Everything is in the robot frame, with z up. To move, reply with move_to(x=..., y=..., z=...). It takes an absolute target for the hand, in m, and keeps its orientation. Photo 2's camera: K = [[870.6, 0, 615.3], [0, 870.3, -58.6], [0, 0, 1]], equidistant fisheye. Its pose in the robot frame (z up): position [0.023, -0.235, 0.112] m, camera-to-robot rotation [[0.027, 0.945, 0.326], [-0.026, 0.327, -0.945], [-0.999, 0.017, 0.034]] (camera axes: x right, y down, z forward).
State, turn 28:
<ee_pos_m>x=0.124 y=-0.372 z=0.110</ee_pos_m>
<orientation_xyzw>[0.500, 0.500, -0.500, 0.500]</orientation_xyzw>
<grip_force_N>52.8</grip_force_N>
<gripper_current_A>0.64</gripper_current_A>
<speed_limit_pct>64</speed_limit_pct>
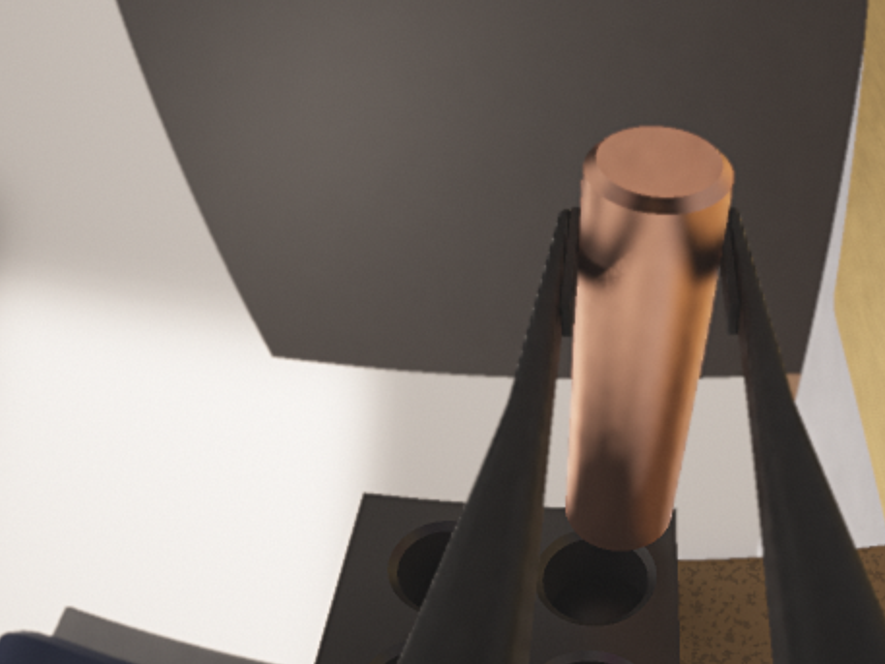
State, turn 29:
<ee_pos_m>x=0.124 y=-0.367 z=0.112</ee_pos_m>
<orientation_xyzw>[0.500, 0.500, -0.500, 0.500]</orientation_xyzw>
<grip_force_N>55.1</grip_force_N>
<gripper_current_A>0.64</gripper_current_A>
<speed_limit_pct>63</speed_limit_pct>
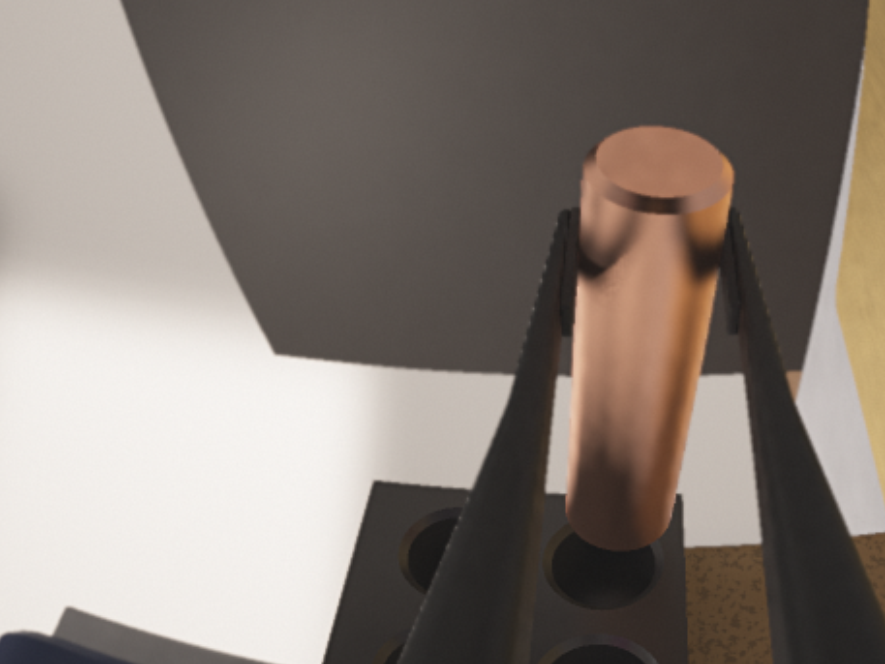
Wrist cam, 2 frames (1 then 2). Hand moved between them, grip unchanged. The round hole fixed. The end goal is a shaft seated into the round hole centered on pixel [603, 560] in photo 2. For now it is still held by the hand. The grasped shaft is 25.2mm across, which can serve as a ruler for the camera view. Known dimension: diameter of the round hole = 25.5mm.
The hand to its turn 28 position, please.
move_to(x=0.124, y=-0.372, z=0.110)

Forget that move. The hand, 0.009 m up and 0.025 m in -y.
move_to(x=0.124, y=-0.392, z=0.121)

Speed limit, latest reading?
63%
